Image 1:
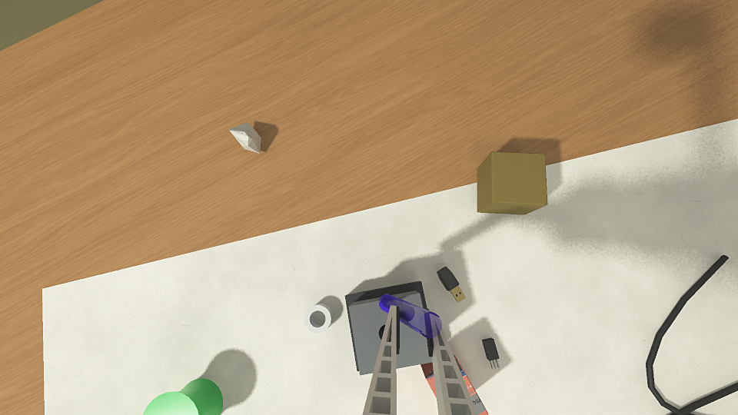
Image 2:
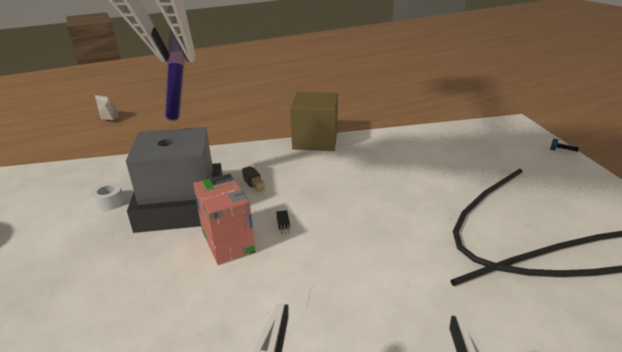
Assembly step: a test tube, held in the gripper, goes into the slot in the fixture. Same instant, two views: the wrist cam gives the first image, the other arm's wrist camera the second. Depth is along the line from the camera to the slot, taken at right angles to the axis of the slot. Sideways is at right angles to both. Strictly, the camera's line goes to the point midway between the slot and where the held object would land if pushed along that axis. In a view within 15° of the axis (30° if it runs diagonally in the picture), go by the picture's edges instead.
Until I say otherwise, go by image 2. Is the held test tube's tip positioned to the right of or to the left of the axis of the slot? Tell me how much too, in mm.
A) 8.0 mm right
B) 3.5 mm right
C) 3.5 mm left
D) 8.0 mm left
A
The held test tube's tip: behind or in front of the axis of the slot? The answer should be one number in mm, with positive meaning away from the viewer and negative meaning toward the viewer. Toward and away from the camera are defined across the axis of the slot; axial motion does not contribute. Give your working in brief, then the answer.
Leading end at [172, 117], slot at [166, 142]
Gap along the axis ≈ 10.1 mm
Pushed straight in, it lands at [174, 129]
Its miss has a component of 11.2 px away from the viewer
Scale that way ≈ 0.56 px/mm
Offset = 11.2 / 0.56 = 20.0 mm
Answer: 20.0
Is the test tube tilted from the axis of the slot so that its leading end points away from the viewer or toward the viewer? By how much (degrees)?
9° away
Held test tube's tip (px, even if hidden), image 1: [386, 302]
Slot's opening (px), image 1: [387, 333]
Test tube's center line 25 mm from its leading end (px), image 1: [397, 308]
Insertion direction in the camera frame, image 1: [0.05, 0.20, 0.98]
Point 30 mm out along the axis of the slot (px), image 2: [157, 104]
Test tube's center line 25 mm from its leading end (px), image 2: [174, 88]
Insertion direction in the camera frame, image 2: [0.02, 0.85, 0.52]
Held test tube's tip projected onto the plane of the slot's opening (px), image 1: [386, 301]
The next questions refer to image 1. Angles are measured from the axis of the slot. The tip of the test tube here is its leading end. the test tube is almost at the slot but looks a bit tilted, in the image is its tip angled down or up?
its tip is angled up.
